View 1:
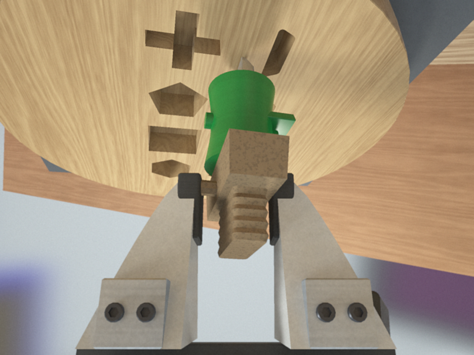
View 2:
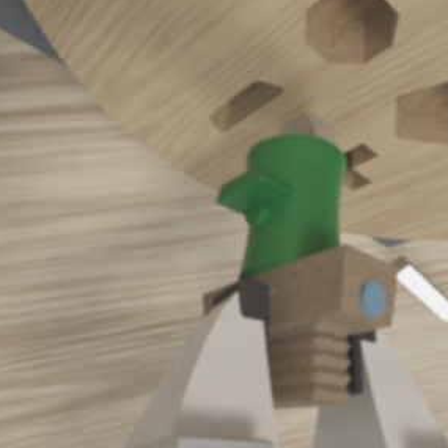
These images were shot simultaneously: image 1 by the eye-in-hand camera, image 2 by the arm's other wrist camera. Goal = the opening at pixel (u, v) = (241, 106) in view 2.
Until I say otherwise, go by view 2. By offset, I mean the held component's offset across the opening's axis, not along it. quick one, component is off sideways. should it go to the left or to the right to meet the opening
to the left

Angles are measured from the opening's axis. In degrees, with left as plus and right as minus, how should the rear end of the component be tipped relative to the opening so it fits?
+2°

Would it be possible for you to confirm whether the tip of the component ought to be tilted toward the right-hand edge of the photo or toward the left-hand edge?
It ought to be tilted toward the right-hand edge.

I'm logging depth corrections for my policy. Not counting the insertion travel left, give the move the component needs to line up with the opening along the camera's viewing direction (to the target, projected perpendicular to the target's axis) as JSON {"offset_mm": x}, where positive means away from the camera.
{"offset_mm": -2.2}

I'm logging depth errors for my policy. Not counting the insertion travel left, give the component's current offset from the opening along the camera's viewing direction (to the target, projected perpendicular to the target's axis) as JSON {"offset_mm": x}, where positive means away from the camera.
{"offset_mm": 2.2}

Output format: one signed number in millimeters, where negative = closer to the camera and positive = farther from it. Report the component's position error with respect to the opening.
2.2
